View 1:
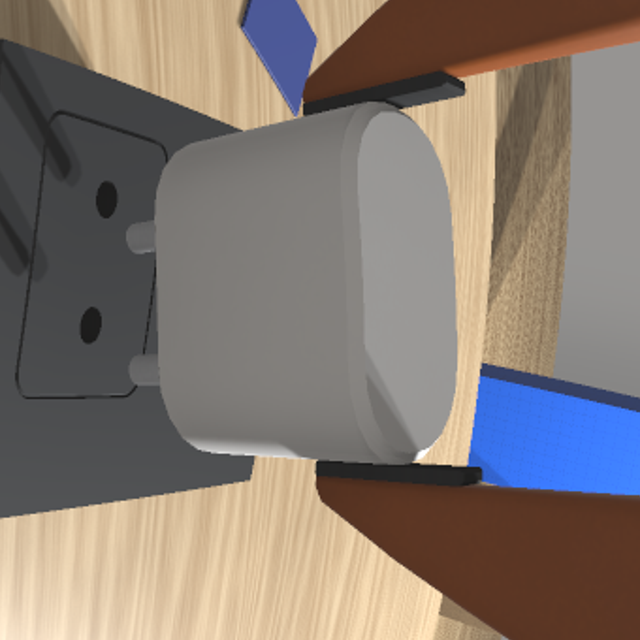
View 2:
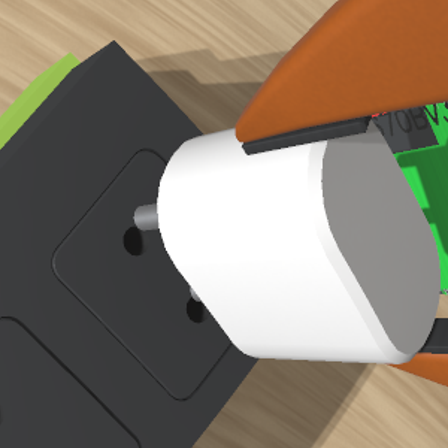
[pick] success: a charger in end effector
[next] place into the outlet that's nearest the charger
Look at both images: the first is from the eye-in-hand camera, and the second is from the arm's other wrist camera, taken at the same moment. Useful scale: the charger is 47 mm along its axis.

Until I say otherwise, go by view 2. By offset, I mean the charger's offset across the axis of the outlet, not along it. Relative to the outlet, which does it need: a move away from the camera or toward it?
away

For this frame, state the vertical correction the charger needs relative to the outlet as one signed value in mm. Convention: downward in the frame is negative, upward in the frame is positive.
-4 mm

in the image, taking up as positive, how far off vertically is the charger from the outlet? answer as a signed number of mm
+4 mm

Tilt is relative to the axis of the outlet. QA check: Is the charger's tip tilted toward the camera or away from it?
The tip is tilted 16.5° toward the camera.

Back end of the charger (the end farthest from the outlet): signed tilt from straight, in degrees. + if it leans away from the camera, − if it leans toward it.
16.5°

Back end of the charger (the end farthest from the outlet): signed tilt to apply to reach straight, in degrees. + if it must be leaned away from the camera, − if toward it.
-16.5°
